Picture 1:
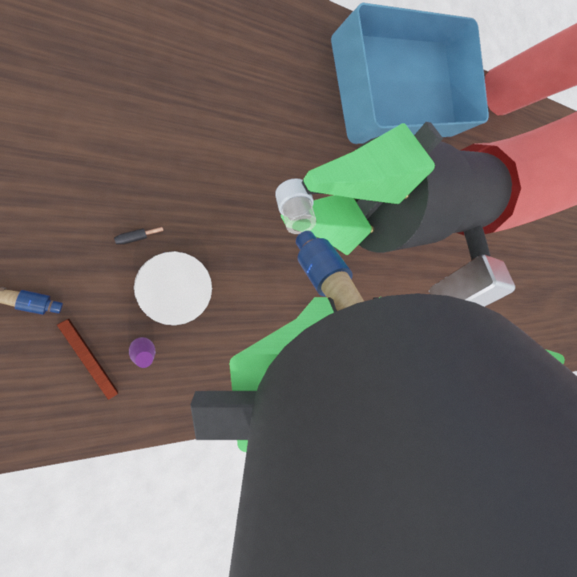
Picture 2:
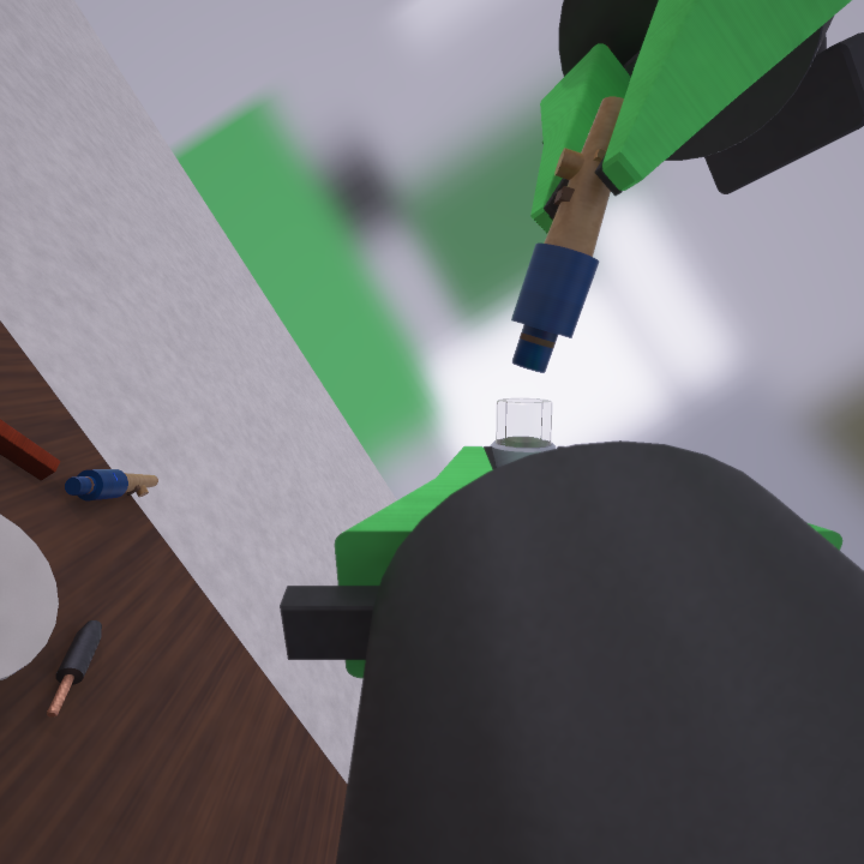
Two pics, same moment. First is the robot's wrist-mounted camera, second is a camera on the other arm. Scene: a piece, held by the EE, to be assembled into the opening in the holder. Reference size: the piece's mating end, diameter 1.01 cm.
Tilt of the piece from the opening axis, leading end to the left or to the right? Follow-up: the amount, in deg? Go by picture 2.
Left, 17°
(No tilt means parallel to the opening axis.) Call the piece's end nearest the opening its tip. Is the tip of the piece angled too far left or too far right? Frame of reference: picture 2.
Too far left
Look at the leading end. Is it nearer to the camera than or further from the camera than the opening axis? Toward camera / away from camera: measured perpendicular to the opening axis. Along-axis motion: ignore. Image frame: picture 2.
Further
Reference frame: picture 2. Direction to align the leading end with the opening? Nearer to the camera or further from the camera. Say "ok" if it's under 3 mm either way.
ok
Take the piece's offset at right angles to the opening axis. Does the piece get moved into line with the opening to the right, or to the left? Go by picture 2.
left
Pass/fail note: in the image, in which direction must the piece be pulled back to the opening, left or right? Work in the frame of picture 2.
Left
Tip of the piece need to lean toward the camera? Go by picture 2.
Yes
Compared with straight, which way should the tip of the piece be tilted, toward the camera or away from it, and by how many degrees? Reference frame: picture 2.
Toward the camera, 2°
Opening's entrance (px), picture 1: [301, 225]
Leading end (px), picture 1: [304, 238]
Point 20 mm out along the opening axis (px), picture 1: [310, 257]
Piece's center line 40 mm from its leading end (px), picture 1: [343, 295]
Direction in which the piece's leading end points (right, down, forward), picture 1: [-0.39, -0.70, 0.59]
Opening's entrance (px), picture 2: [524, 400]
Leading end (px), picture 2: [528, 368]
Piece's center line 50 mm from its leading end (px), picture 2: [590, 184]
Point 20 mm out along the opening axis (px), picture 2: [526, 329]
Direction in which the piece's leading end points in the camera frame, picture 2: [-0.28, 0.93, 0.25]
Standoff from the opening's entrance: 9.1 mm
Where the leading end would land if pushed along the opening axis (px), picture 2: [527, 400]
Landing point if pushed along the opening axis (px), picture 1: [300, 223]
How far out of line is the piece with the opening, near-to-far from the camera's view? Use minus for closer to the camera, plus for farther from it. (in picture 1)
-1.5 mm
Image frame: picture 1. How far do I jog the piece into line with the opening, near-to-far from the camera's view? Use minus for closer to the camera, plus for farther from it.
+1.5 mm
